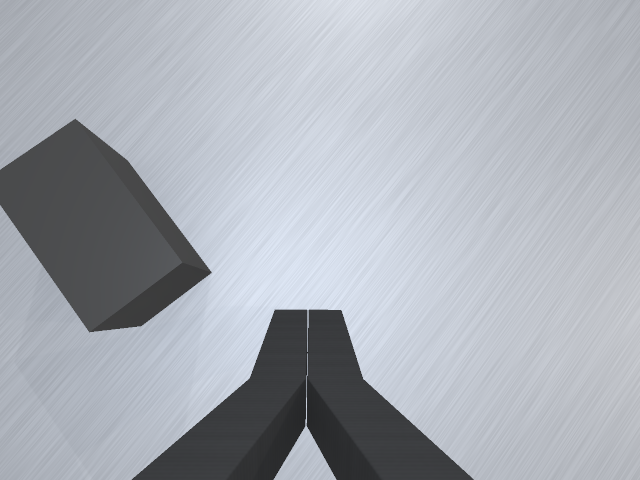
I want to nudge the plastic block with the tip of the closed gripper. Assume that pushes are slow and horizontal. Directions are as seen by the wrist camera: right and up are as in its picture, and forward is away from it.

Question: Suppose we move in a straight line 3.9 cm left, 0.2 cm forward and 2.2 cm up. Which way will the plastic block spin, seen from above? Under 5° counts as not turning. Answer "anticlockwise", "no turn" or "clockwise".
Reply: anticlockwise
